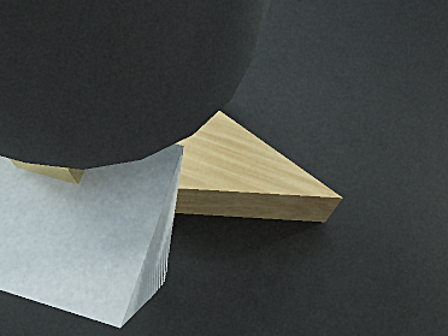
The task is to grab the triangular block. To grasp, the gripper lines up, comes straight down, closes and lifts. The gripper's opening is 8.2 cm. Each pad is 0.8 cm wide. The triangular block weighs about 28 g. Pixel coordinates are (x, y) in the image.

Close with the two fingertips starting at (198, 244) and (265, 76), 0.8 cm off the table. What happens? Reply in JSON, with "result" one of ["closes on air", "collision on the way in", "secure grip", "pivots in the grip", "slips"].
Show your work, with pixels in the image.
Way in: clear.
The fingers overlap it by 2.1 cm from their tips.
Width at the pads: 2.9 cm
Once gripped, the pads press on it about 20° from head-on.
Weight: about 28 g
Center of mass: (216, 168), 0.4 cm horizontally from the middle of where it's gripped
The pads can hold that.
Answer: {"result": "secure grip"}
